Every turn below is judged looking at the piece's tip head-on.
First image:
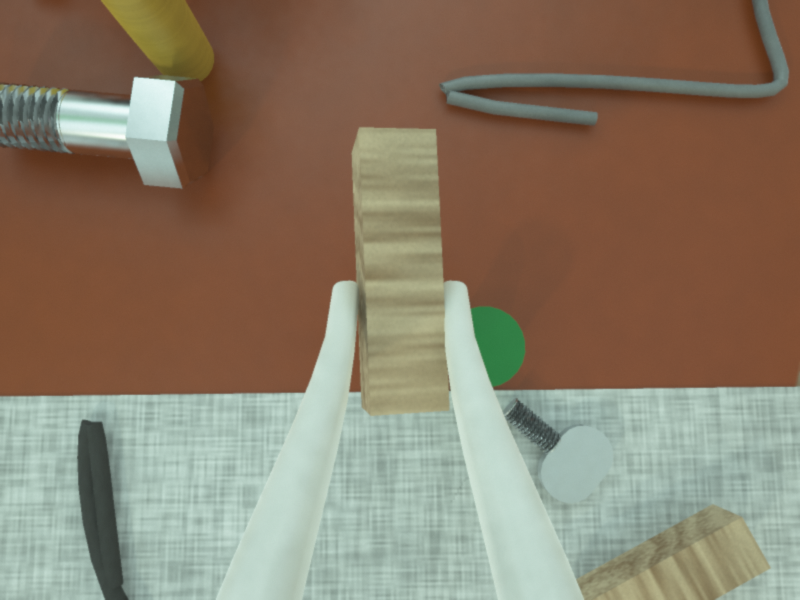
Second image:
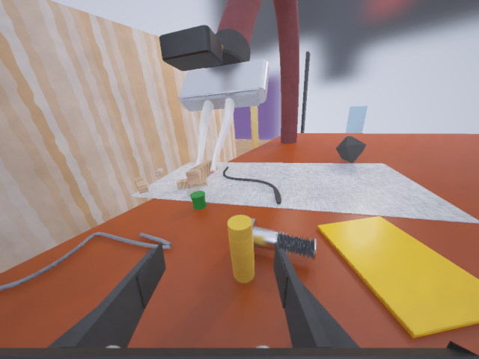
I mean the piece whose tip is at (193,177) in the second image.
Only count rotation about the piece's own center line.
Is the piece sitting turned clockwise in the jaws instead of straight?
no
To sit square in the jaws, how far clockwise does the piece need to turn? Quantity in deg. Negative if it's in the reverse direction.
10.2
